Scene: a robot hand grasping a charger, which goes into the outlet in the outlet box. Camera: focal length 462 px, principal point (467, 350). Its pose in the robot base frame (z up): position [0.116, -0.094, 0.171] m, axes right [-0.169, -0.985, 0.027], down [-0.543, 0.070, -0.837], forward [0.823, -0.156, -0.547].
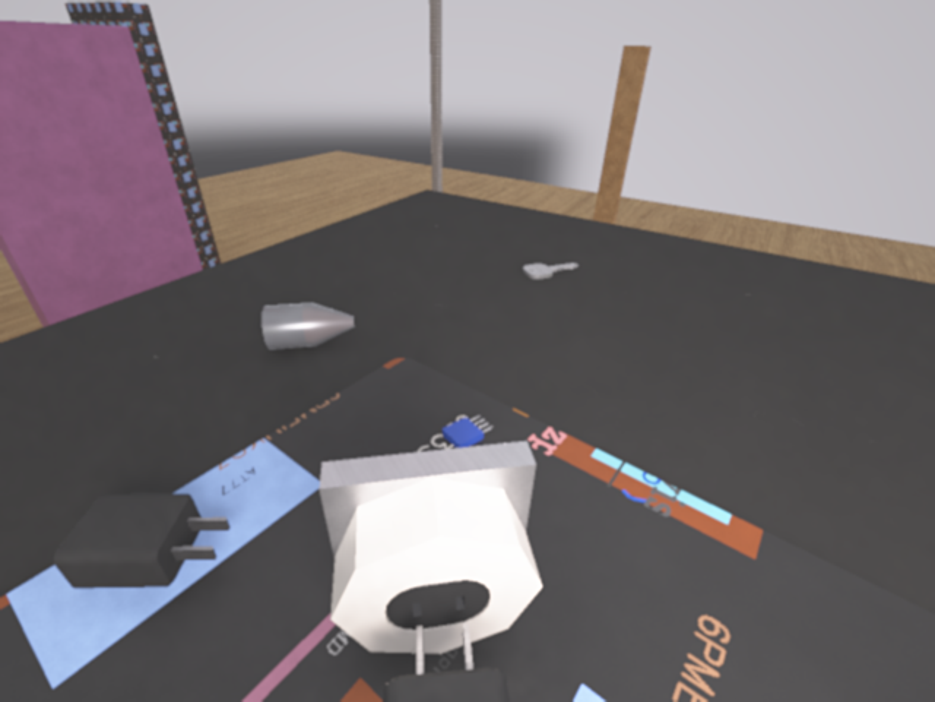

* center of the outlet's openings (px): (438, 606)
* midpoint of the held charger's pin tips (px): (442, 629)
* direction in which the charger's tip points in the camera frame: [-0.09, -0.50, 0.86]
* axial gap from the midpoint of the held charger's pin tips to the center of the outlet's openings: 7 mm
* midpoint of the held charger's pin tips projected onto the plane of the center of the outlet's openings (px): (439, 606)
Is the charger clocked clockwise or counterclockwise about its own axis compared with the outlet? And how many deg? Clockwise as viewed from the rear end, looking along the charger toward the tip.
0 degrees
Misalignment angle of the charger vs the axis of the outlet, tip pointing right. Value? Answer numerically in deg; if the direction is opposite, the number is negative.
4
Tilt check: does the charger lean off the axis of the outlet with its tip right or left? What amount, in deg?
right, 4 degrees
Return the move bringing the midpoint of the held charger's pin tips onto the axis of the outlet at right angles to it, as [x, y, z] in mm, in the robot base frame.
[0.0, 0.3, 0.0]
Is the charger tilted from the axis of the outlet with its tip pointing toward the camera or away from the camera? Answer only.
away
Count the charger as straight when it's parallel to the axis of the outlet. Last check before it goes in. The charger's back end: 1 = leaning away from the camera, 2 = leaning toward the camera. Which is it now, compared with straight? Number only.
2
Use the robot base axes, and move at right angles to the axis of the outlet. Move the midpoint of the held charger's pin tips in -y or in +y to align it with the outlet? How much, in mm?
0 mm
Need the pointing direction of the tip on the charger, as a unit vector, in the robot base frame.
[1.00, -0.08, -0.05]
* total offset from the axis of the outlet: 0 mm
